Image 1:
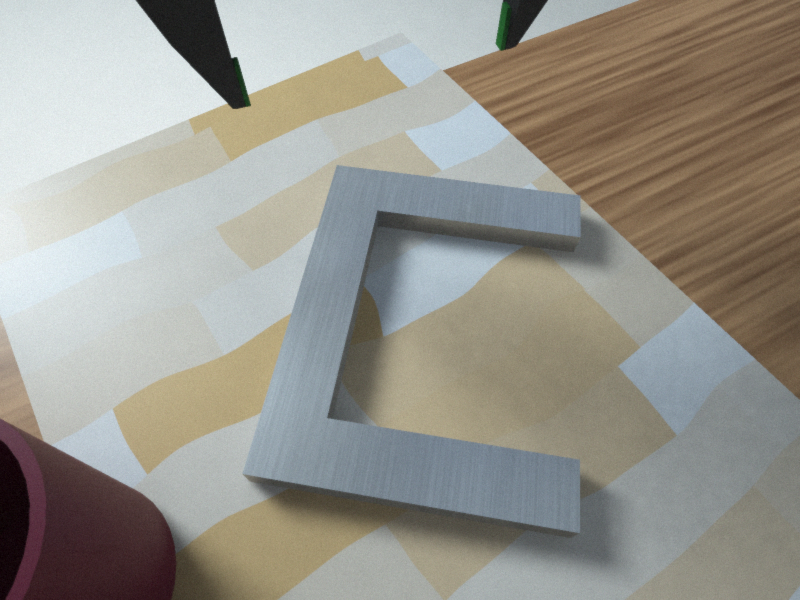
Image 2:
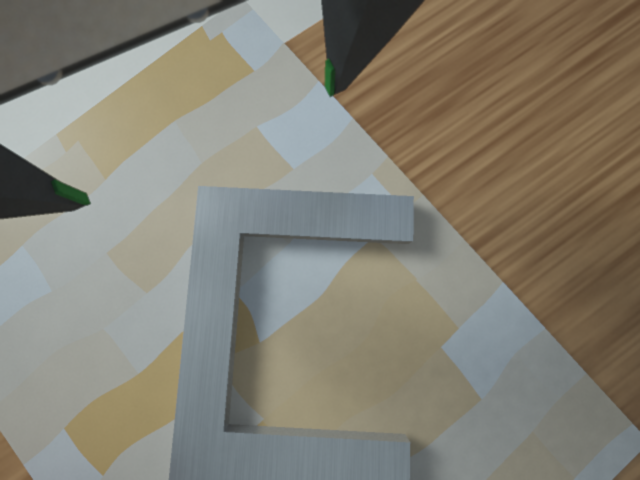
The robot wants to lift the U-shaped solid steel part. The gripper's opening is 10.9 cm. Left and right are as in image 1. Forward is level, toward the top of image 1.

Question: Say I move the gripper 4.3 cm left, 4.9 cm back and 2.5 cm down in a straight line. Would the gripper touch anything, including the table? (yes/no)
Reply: no
